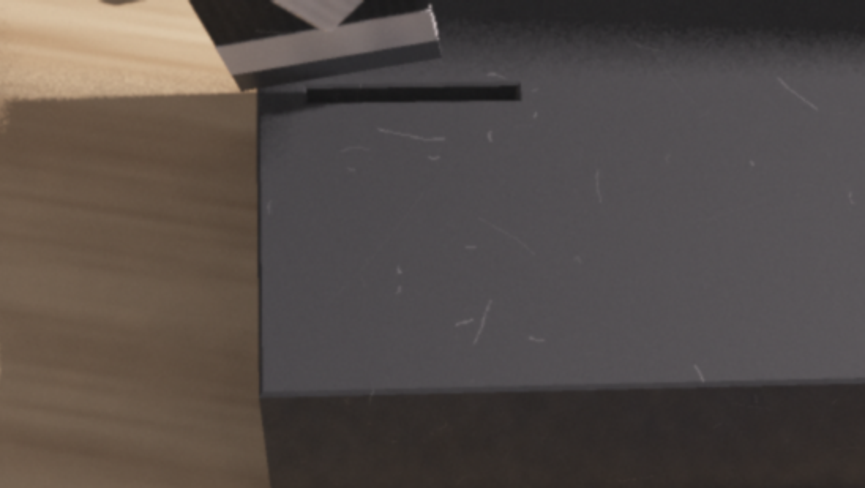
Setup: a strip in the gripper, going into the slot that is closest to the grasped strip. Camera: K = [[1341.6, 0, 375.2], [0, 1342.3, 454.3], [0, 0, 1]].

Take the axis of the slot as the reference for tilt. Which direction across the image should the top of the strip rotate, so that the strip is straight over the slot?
Right

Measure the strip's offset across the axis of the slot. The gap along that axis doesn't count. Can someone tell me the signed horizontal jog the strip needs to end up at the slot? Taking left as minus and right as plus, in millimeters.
+8 mm

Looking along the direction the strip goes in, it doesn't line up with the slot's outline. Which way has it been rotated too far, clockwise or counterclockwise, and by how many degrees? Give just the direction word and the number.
counterclockwise 3

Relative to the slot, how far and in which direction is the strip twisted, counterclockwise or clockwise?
It's twisted 3° counterclockwise.

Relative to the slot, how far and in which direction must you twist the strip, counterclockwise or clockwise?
Twist it 3° clockwise.

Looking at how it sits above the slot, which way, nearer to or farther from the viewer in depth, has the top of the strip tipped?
Toward the viewer

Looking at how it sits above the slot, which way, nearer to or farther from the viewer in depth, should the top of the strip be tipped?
Away from the viewer
